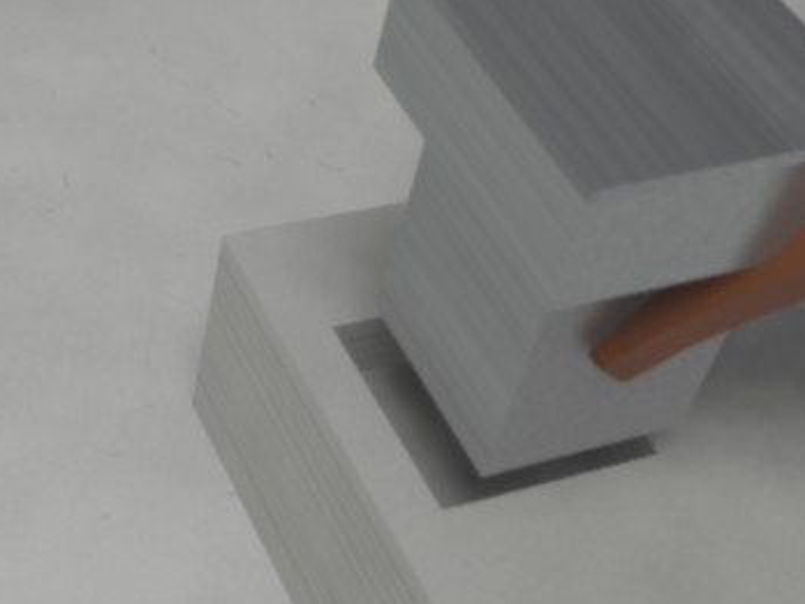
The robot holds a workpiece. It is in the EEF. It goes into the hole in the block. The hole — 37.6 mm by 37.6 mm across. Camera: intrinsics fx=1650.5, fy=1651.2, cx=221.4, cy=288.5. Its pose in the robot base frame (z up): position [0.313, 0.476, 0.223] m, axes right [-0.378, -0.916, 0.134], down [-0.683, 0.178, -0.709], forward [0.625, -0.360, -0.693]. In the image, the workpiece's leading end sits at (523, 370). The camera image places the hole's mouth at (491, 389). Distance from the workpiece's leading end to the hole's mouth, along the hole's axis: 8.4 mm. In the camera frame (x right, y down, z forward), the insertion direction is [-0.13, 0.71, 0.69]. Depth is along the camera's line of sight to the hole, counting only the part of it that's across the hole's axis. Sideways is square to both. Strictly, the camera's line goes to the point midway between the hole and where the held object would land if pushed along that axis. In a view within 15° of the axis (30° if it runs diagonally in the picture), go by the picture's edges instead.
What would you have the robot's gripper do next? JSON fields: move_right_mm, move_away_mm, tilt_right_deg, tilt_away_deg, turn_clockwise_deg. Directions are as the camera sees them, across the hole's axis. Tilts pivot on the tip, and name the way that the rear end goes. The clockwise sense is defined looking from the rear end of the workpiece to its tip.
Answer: {"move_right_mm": -3.4, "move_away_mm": 2.5, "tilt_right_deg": 0, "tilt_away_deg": 1, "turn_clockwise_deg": 0}
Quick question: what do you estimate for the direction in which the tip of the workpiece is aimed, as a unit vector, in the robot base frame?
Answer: [0.02, -0.01, -1.00]
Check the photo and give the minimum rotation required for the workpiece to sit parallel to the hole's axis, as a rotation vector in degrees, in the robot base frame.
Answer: [1, 1, 0]
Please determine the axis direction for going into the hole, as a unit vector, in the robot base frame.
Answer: [0.00, 0.00, -1.00]
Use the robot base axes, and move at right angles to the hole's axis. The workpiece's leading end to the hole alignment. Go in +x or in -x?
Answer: +x
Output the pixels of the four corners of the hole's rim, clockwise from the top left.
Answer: (331, 326), (534, 284), (658, 454), (442, 510)
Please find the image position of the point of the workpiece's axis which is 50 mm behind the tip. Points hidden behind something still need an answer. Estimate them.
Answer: (625, 111)
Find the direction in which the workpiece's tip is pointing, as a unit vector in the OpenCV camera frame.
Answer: [-0.13, 0.70, 0.71]
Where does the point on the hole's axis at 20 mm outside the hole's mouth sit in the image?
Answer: (525, 297)
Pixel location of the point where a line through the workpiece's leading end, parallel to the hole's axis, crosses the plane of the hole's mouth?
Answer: (509, 407)
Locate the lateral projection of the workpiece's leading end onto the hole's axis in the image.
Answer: (505, 351)
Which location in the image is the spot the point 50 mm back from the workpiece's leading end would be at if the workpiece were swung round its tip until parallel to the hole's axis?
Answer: (625, 106)
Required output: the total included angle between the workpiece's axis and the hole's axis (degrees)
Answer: 1.1 degrees
